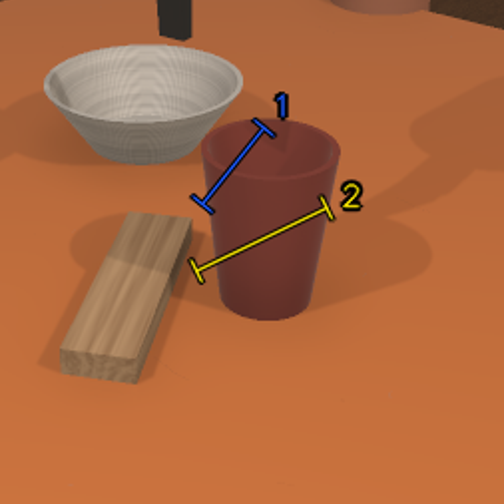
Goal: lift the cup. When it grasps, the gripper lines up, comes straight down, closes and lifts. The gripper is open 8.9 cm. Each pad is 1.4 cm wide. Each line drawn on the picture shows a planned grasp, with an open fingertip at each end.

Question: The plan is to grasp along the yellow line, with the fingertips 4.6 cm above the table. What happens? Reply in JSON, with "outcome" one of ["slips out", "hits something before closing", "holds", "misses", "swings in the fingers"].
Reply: {"outcome": "hits something before closing"}
